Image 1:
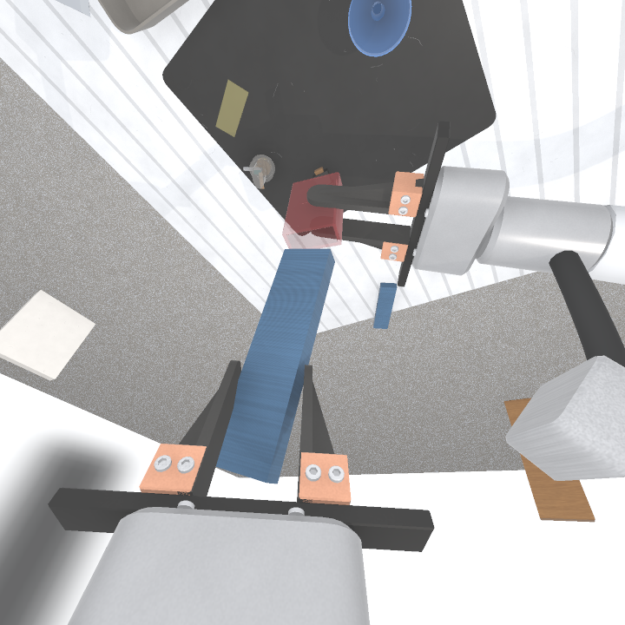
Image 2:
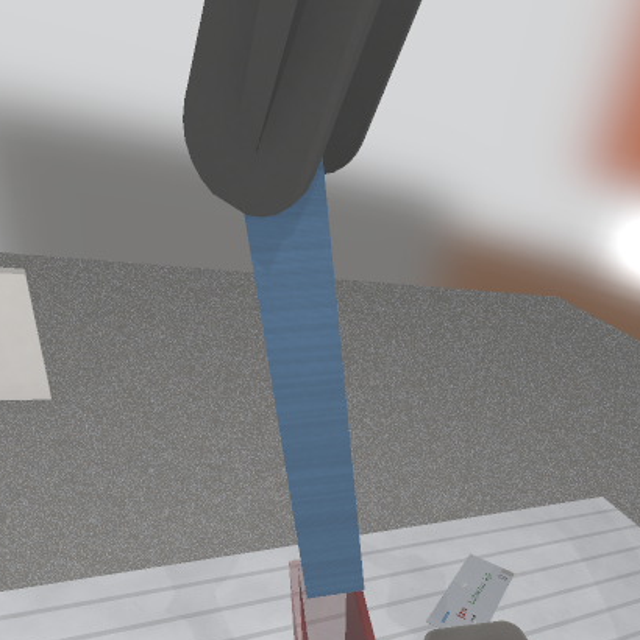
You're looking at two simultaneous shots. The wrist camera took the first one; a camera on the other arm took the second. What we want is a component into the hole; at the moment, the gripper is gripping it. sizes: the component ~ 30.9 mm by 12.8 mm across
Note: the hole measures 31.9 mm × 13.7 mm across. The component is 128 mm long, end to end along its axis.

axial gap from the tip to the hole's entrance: 14.9 mm
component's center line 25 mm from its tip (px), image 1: [299, 287]
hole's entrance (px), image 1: [311, 239]
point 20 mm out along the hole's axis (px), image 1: [309, 260]
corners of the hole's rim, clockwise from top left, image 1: [286, 235], [332, 226], [337, 242], [293, 250]
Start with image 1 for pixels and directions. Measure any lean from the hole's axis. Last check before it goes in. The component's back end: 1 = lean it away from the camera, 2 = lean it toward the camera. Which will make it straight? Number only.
2
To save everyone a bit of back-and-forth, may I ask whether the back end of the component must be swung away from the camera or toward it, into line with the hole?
Toward
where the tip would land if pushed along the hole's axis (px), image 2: [329, 602]
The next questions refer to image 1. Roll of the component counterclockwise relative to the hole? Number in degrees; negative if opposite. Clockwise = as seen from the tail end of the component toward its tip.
-1.6
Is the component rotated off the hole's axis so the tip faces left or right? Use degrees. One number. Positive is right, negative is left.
+7.9
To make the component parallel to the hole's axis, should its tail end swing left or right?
right
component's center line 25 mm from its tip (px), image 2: [316, 462]
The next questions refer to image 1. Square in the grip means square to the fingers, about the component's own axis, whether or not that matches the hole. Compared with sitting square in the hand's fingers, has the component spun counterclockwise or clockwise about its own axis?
counterclockwise
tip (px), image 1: [309, 255]
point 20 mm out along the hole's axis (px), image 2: [329, 543]
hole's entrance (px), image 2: [330, 602]
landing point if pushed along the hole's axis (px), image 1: [311, 239]
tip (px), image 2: [329, 559]
